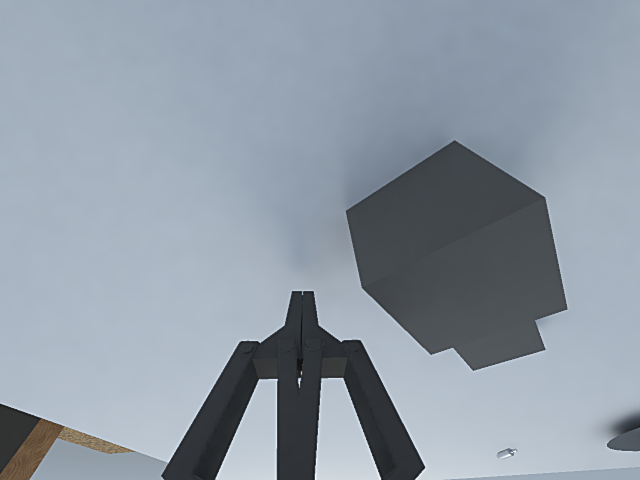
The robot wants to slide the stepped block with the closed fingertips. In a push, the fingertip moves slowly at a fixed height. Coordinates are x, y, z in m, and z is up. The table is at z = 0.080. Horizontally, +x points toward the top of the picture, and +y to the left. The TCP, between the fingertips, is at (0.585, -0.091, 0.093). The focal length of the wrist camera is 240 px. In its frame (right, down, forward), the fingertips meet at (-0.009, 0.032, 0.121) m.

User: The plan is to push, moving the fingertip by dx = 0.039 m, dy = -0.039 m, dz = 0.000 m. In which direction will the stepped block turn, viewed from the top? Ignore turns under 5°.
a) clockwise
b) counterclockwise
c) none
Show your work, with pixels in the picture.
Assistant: The push goes from (303, 302) to (393, 240).
In the picture, it goes mostly right.
The center of mass is at (461, 285). Projected to the push's height, it's at (459, 281).
The push's line passes above the center of mass.
Pushing right, above the center of mass, turns it clockwise.
Answer: a
